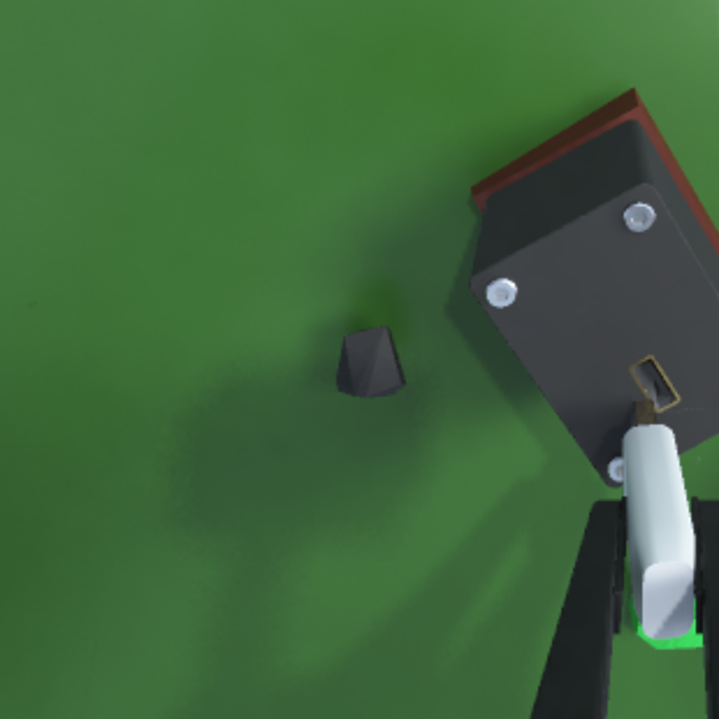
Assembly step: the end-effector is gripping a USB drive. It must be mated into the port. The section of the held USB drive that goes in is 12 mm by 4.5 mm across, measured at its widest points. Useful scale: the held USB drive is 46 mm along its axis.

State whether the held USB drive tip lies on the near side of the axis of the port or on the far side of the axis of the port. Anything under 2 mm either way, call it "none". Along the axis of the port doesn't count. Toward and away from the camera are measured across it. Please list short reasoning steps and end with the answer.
Tip at [642, 426], port at [654, 384]
Gap along the axis ≈ 0.9 mm
Pushed straight in, it lands at [642, 423]
Its miss has a component of 36.8 px to the far side
Scale that way ≈ 4.03 px/mm
Offset = 36.8 / 4.03 = 9.1 mm
Answer: Far side
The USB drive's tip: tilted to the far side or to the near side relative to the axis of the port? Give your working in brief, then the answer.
Tip at [642, 426]
30 mm back along its center line: [657, 528]
If it were straight, that would be at [657, 547]
The difference has a component of 17.6 px to the near side
At about 4.6 px/mm, that's 17.6 / 4.6 = 3.8 mm
Its rear end leans asin(3.8 / 30) = 7° that way, so its tip points to the far side
Answer: Far side
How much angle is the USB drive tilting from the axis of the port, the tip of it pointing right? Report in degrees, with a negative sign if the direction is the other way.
-1
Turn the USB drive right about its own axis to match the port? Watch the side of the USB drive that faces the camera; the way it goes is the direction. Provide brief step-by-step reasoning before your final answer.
Across its tip, its midline runs from [632, 427] to [653, 426]
Matched to the port, that would run from [633, 432] to [652, 421]
So it's rolled about 29° right
Answer: No
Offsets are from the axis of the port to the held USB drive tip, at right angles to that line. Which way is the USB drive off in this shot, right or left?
It's off to the left.
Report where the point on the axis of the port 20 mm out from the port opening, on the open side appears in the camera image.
[665, 454]
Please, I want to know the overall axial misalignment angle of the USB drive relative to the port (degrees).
7
